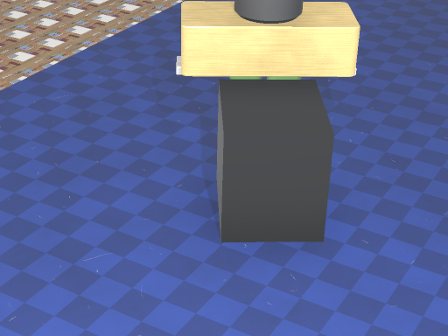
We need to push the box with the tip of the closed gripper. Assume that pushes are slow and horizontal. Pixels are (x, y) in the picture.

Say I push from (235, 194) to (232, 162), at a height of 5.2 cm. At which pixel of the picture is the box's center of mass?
(269, 158)

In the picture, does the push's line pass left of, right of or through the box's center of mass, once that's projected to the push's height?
Left of it

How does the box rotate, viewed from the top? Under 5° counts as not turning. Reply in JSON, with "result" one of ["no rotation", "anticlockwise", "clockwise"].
{"result": "clockwise"}
